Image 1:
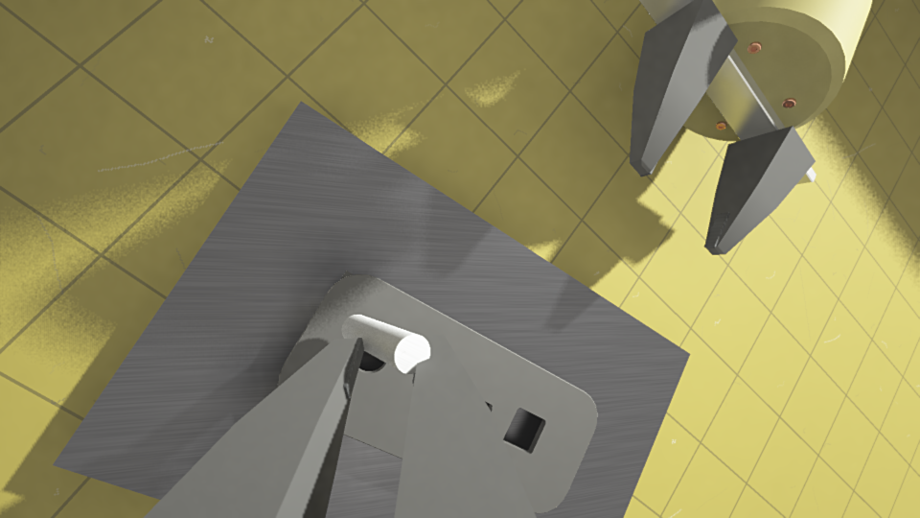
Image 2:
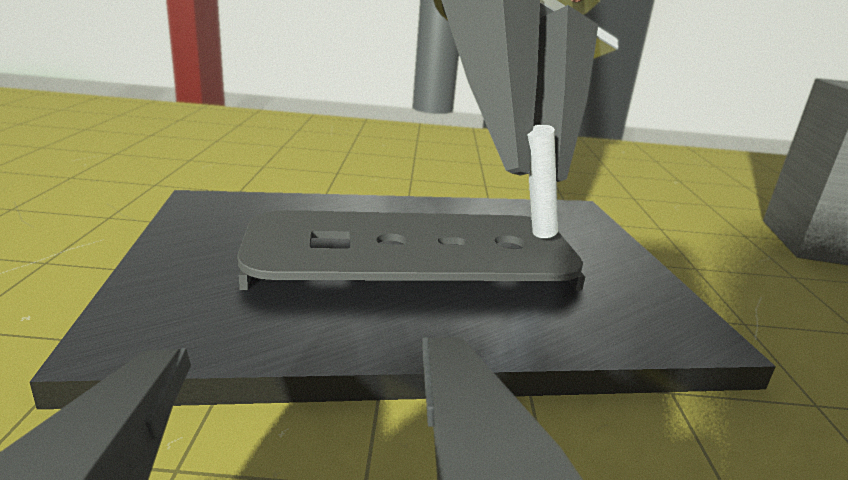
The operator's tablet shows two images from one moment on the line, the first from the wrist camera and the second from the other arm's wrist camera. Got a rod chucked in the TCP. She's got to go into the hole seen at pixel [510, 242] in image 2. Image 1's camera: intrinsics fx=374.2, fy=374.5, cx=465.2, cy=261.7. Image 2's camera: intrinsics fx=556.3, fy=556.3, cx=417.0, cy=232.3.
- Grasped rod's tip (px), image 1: (356, 328)
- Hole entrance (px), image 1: (371, 356)
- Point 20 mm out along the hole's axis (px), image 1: (374, 368)
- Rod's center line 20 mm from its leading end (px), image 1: (376, 337)
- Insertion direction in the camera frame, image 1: [-0.31, 0.01, 0.95]
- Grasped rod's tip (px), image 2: (545, 230)
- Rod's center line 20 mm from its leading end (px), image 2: (543, 190)
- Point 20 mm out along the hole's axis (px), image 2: (517, 200)
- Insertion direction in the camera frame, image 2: [-0.08, 0.91, 0.41]
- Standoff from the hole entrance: 10 mm
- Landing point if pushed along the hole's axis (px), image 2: (541, 250)
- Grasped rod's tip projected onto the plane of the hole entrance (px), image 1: (355, 324)
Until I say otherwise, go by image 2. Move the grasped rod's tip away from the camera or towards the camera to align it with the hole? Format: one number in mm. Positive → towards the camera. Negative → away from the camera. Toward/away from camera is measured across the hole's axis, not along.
-3
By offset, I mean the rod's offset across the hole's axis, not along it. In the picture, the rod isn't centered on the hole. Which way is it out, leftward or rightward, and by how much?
Rightward, 14 mm
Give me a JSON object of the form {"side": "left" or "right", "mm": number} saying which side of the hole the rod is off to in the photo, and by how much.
{"side": "right", "mm": 14}
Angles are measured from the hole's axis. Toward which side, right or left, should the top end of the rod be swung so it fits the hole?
right
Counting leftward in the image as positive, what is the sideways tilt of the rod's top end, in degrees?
11°
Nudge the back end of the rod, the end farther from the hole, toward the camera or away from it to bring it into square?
Away from it
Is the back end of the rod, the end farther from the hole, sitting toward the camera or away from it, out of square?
Toward the camera
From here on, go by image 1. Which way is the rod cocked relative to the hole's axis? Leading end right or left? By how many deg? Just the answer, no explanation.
17° left
